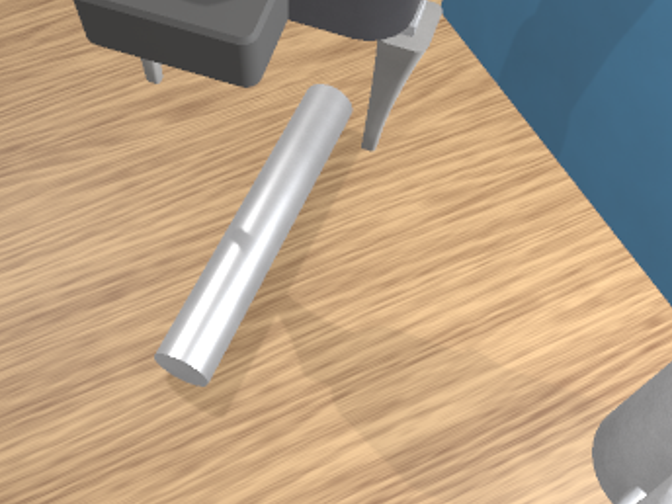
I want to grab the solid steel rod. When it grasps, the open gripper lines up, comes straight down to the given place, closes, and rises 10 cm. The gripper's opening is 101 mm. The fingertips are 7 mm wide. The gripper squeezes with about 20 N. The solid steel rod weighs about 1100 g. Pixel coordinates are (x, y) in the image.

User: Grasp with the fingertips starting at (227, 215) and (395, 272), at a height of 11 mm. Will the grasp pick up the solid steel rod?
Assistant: Yes.
